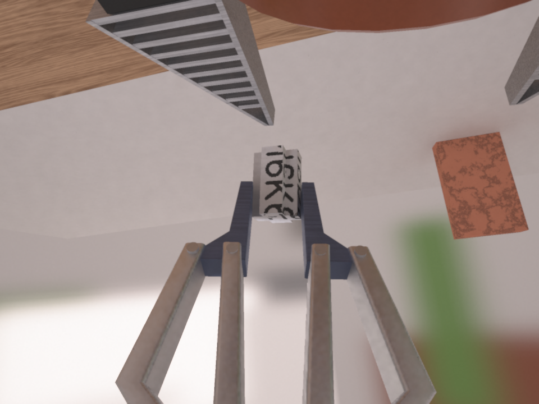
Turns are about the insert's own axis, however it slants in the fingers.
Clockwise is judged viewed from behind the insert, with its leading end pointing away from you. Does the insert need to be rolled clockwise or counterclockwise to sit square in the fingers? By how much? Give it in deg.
15 degrees clockwise
